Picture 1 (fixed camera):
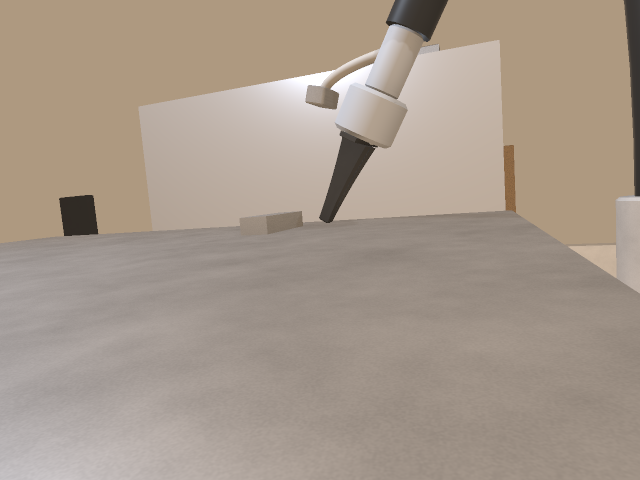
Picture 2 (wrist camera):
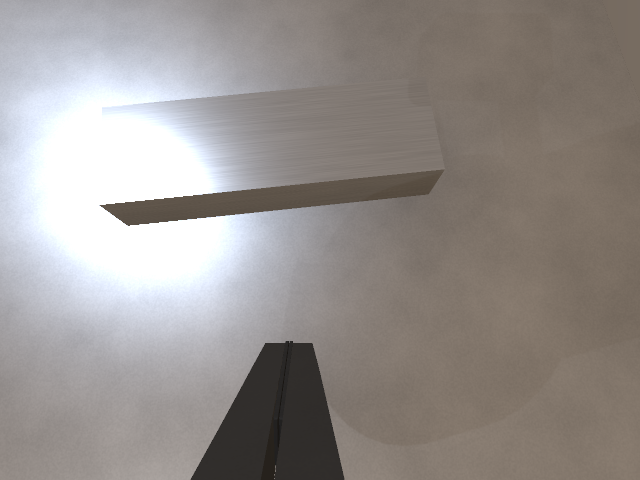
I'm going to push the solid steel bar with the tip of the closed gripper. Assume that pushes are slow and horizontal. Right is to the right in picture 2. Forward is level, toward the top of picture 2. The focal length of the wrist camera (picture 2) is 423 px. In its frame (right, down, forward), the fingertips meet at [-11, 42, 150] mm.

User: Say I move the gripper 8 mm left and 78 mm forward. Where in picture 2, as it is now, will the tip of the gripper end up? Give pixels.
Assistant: [274, 159]

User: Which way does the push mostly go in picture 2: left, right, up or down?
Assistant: up

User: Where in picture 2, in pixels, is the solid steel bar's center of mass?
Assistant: [273, 152]

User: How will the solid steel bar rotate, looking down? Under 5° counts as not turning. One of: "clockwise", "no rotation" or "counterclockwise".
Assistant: no rotation

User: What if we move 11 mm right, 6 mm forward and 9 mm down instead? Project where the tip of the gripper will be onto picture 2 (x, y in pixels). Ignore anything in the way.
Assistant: [319, 342]

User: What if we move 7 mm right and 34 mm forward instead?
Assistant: [308, 265]
